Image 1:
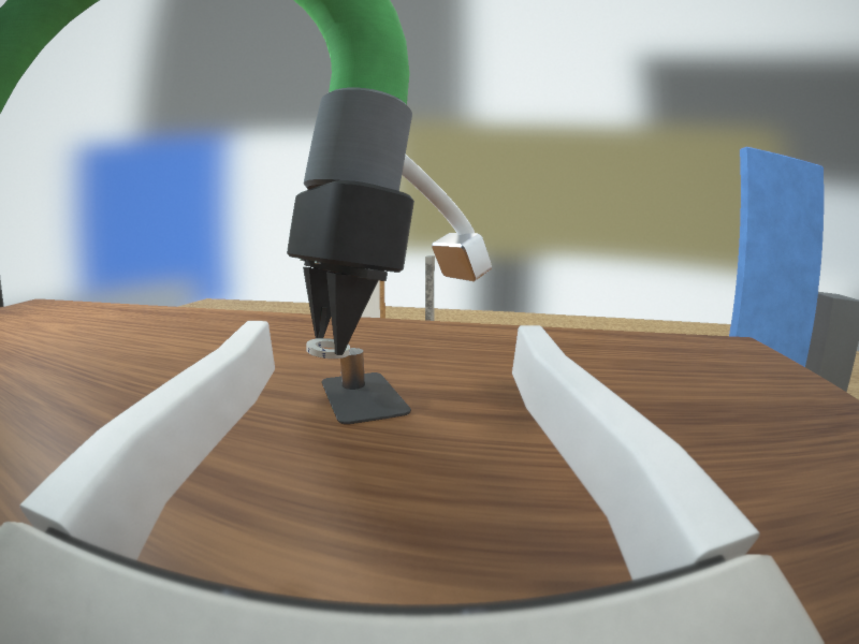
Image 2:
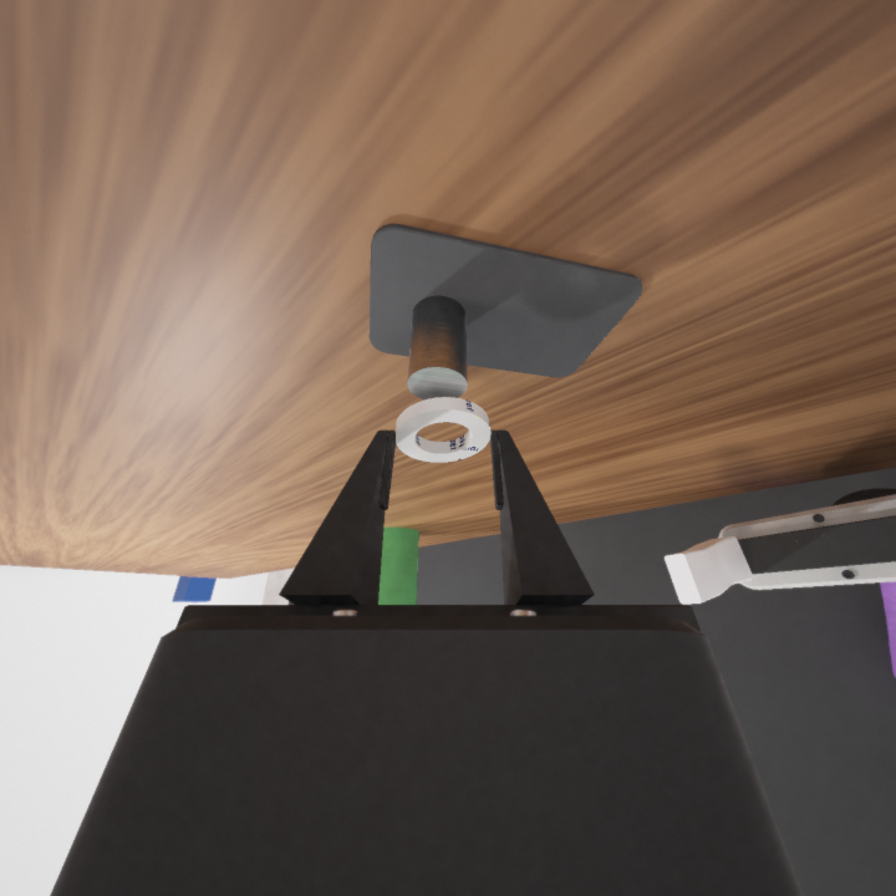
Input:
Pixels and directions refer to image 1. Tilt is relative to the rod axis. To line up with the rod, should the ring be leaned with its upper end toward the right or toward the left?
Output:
Its upper end should be leaned toward the left.
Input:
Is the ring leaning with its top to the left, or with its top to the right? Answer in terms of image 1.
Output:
Top to the right
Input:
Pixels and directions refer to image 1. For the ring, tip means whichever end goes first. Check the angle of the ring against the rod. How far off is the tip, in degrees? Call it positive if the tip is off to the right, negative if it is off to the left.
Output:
-8°
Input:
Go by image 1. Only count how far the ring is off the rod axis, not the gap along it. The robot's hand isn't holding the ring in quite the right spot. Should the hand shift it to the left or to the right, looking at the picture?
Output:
It should shift it to the right.
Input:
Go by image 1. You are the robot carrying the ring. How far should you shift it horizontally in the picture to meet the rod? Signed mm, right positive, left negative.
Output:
+17.8 mm
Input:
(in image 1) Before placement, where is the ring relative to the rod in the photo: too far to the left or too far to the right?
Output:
It's too far to the left.
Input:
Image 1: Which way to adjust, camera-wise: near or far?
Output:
Far.
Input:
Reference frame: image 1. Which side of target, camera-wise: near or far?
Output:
Near.
